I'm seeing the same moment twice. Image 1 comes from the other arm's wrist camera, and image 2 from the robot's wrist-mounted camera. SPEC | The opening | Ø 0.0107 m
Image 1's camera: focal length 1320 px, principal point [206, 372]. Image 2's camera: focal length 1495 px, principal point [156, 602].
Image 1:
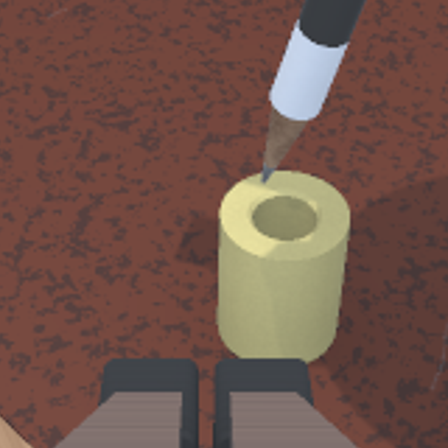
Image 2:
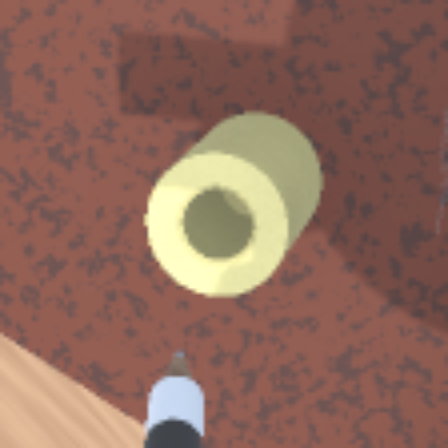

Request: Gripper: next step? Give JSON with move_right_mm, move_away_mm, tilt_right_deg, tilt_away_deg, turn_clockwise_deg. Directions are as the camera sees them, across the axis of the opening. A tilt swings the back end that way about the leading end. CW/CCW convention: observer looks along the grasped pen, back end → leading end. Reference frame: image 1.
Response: {"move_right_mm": 3.7, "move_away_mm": 12.6, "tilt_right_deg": -13, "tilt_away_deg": 5, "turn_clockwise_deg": 0}
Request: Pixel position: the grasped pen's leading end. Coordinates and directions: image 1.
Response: [263, 181]
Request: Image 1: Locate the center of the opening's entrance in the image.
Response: [285, 214]
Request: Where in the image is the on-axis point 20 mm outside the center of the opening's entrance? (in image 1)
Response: [292, 118]
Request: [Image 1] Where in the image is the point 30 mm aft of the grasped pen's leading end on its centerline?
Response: [324, 28]
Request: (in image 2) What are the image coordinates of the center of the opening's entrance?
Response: [216, 226]
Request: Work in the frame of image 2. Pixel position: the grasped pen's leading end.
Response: [179, 352]
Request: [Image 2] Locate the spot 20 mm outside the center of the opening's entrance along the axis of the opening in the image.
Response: [180, 267]
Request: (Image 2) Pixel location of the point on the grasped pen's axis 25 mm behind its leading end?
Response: [174, 427]
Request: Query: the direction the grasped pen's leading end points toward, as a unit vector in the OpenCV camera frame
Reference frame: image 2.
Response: [0.04, -0.53, 0.85]
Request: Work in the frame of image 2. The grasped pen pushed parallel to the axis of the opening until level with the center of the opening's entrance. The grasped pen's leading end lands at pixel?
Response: [211, 310]
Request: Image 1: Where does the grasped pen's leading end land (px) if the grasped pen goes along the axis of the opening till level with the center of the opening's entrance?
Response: [258, 267]
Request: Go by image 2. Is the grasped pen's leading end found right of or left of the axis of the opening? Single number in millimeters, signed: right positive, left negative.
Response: -0.6
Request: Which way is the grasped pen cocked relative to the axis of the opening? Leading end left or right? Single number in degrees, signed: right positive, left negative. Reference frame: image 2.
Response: -14
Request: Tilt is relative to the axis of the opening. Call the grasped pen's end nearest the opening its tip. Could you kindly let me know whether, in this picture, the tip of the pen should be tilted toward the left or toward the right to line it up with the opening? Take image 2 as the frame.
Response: The tip should be tilted toward the right.
